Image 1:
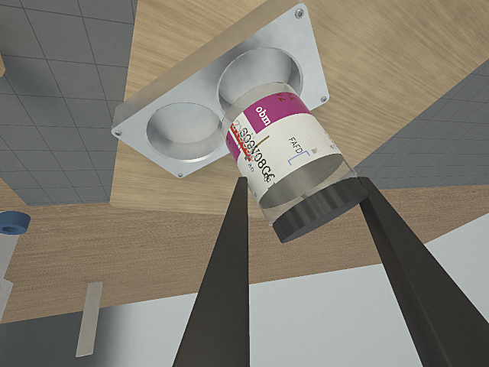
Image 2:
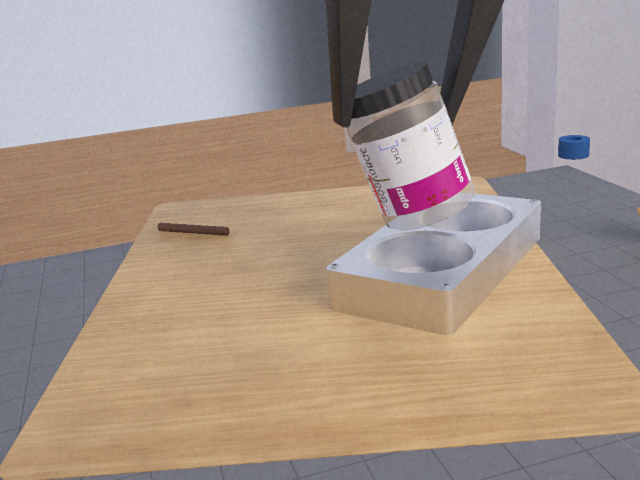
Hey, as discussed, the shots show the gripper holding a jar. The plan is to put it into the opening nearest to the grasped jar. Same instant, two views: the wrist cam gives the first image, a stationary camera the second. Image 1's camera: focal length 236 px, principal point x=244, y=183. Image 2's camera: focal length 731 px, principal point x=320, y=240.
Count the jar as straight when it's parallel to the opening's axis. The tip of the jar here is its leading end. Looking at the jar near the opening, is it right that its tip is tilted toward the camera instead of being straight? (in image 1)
Yes
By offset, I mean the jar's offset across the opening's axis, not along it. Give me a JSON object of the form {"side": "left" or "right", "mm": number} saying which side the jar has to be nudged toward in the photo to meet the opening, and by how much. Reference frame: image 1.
{"side": "right", "mm": 8.3}
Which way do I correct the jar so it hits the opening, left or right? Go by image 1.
right
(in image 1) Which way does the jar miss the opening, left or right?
left
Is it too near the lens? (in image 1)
Yes
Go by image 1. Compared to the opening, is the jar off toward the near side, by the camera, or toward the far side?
Toward the near side, 3.3 mm.
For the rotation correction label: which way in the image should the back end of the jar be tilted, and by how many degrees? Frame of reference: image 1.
Left, 11°
